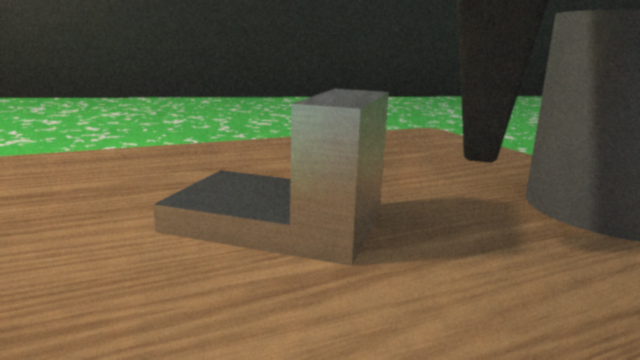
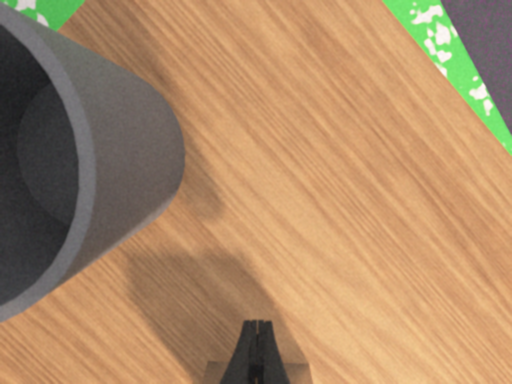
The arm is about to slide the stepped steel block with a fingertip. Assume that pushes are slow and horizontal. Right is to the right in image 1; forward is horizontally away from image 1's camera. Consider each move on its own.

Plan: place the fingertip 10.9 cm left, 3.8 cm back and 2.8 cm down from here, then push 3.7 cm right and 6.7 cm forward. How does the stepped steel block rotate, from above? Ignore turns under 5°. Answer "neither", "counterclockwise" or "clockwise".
clockwise

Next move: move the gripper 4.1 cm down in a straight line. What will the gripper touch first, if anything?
The table

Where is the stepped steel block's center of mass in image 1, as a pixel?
[308, 182]

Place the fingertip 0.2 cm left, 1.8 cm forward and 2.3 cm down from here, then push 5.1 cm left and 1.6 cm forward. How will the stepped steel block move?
It slides, and turns counterclockwise by about 25° (seen from above).

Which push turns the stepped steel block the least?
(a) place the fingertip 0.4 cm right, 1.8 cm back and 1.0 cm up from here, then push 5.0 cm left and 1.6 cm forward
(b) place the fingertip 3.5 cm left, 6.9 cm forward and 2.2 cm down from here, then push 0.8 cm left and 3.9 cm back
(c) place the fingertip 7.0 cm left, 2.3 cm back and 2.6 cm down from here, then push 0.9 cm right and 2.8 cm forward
(c)

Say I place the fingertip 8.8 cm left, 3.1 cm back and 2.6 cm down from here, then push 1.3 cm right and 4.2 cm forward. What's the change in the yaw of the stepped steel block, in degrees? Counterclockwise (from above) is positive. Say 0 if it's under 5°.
-14

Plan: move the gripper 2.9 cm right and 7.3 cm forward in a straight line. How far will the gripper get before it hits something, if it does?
All the way

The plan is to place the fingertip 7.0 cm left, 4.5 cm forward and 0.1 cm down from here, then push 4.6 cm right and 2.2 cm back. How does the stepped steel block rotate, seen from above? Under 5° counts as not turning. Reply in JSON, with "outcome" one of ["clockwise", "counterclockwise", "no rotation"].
{"outcome": "clockwise"}

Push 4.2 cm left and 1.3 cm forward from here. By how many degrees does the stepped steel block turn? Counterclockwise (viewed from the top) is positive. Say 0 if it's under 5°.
0

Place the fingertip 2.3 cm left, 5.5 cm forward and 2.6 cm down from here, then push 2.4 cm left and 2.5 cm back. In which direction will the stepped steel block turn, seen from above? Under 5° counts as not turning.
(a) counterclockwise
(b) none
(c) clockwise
b
